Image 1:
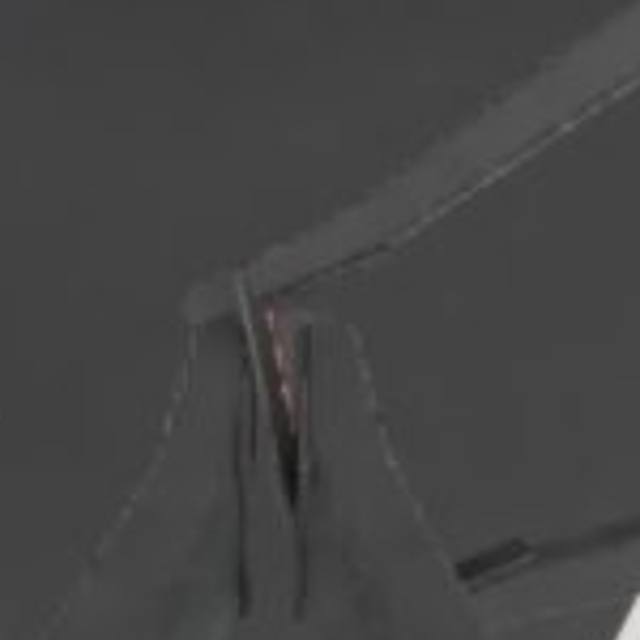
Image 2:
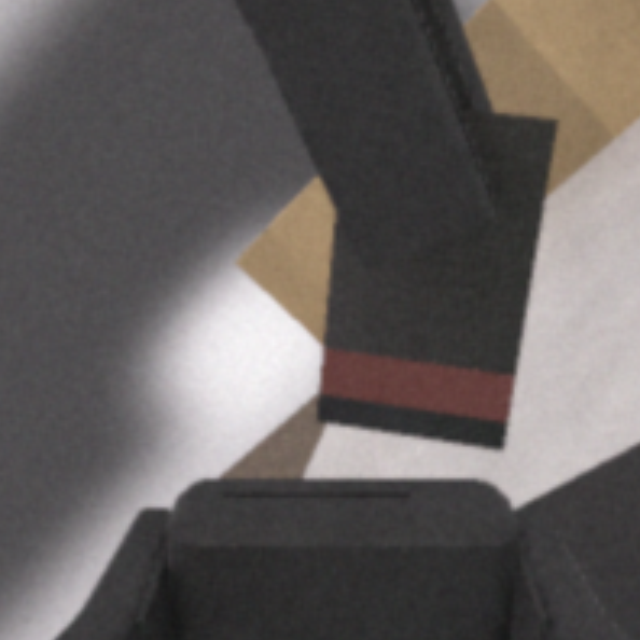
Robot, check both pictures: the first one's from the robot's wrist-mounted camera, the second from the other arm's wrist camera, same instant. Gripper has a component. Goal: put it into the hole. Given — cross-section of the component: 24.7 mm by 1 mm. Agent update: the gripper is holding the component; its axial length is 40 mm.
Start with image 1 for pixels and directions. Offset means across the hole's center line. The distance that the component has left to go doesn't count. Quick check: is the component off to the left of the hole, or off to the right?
It's off to the left.

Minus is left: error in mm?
-5.0 mm

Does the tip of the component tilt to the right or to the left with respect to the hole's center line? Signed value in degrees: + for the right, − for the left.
5

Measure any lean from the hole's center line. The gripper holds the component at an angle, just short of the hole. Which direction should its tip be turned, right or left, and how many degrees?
Left, 5 degrees

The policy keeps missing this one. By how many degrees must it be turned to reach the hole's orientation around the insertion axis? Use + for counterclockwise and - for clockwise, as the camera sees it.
11°

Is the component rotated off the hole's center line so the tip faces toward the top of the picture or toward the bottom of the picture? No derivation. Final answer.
down

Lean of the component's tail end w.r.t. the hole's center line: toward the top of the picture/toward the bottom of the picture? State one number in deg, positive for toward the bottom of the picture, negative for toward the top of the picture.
-4

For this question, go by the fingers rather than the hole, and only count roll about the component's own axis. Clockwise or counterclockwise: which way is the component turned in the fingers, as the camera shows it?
counterclockwise

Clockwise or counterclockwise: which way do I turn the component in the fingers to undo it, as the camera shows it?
clockwise

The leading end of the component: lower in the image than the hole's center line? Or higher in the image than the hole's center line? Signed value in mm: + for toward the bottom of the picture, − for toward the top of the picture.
-10.9
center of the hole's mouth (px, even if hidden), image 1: [327, 492]
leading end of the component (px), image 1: [290, 411]
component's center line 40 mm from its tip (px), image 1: [263, 396]
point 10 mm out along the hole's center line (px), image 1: [330, 498]
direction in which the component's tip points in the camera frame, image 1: [0.08, 0.15, 0.99]
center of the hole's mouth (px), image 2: [317, 493]
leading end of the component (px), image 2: [409, 435]
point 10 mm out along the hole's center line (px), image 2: [316, 424]
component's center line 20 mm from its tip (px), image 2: [428, 283]
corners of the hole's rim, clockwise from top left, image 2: [223, 491], [411, 491], [412, 496], [222, 495]
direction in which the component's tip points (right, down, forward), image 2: [-0.09, 0.92, 0.39]
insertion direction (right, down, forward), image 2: [0.00, 0.90, 0.43]
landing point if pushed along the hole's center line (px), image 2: [407, 493]
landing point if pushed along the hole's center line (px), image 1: [290, 410]

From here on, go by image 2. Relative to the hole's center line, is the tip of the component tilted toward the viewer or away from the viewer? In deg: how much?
toward, 3°

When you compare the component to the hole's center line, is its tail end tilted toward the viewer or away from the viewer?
away
